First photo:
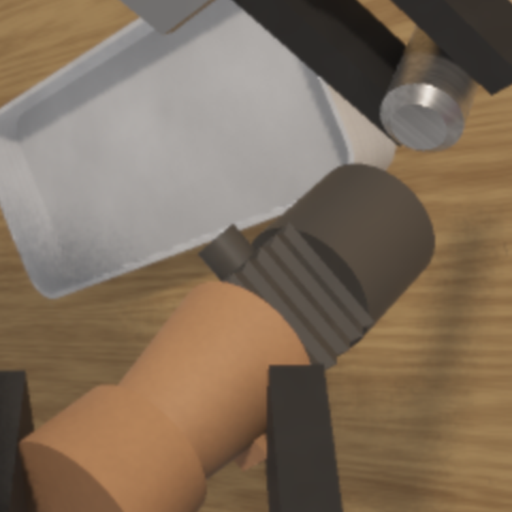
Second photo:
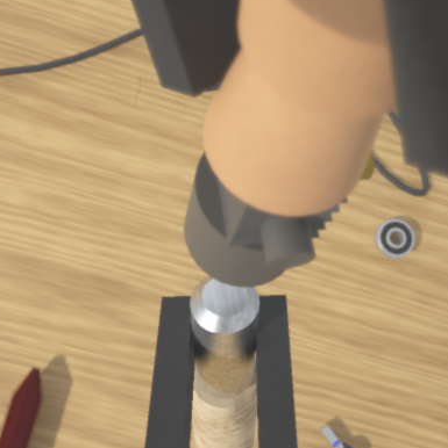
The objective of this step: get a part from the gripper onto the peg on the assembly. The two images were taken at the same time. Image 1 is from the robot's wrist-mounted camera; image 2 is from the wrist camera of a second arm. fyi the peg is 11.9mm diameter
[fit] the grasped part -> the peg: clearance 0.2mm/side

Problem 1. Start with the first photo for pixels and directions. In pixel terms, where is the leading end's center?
(375, 221)

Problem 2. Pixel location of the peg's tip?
(418, 127)

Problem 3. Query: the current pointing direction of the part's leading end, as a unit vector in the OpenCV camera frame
[0.59, -0.46, 0.66]

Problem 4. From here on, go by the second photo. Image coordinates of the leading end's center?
(242, 230)

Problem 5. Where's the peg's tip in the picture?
(224, 295)

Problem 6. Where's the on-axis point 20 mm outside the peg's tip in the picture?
(225, 227)

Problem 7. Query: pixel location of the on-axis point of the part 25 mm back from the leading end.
(278, 154)

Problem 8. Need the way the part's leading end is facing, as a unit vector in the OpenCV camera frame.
[-0.18, 0.43, 0.89]

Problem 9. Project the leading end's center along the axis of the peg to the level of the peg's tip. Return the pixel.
(239, 291)

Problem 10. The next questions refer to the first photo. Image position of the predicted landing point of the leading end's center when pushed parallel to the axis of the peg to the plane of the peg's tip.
(408, 138)

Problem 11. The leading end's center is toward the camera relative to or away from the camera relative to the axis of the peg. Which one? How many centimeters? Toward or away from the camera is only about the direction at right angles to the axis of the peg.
0.3 cm away

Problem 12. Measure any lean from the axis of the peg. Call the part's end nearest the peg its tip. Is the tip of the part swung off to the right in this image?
Yes.

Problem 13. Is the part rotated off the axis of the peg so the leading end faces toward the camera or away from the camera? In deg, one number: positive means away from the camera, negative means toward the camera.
1

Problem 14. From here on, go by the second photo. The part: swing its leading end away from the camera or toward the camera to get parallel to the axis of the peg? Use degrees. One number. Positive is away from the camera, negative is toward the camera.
-15

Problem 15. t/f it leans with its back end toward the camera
true
